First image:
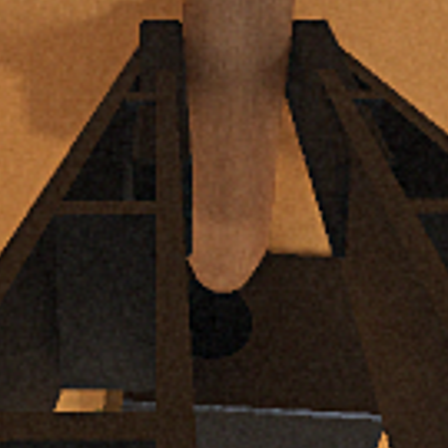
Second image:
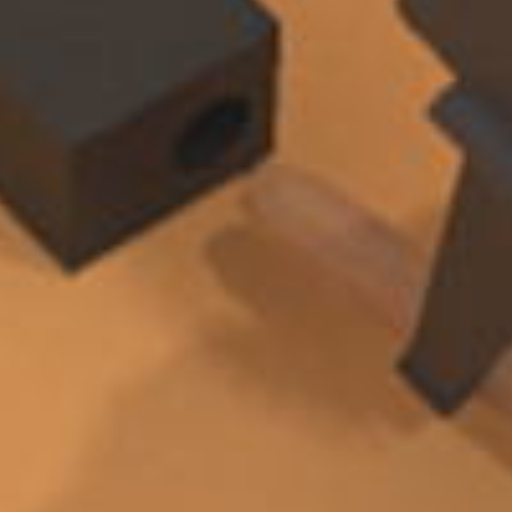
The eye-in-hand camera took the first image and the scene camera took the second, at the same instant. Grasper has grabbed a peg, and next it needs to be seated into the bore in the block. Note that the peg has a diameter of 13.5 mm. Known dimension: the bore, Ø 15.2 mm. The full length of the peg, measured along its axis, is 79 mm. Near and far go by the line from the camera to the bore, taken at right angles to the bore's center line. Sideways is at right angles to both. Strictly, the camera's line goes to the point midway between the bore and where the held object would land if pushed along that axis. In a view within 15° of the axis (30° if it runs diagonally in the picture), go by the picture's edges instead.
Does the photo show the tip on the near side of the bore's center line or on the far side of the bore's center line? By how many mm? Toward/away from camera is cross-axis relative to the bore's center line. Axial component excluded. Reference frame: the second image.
0.2 mm to the near side
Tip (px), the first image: [222, 266]
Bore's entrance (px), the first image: [206, 317]
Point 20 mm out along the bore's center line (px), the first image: [223, 235]
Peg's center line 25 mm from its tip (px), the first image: [228, 162]
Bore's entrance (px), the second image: [212, 133]
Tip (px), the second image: [260, 187]
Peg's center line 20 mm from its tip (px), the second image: [356, 255]
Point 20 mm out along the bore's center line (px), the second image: [296, 214]
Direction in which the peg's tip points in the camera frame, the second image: [-0.66, -0.51, 0.56]
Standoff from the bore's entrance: 12.4 mm
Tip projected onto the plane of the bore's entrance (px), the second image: [208, 137]
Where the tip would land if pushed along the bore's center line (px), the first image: [211, 317]
